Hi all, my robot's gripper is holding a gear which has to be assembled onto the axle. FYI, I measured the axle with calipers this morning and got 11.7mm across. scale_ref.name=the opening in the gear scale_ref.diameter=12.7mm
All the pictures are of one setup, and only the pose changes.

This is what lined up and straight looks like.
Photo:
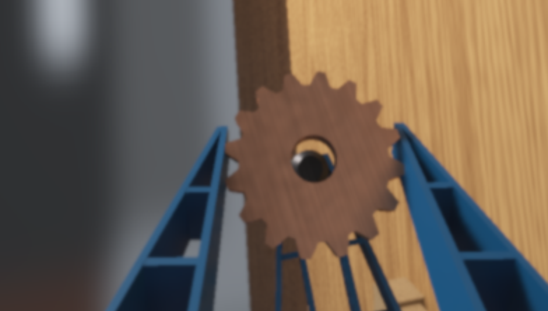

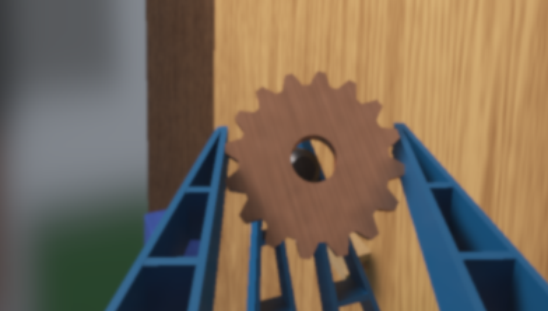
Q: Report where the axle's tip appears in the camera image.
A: x=303, y=169
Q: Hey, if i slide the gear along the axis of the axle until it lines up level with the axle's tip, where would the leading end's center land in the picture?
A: x=305, y=160

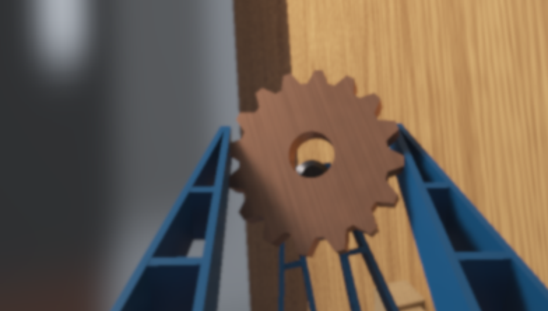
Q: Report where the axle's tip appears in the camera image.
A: x=312, y=178
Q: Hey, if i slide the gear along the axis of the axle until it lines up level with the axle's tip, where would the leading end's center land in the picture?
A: x=313, y=168

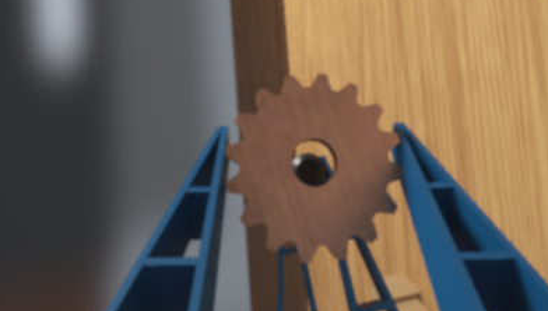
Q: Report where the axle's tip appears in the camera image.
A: x=308, y=170
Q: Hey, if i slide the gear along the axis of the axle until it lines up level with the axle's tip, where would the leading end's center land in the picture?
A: x=307, y=175
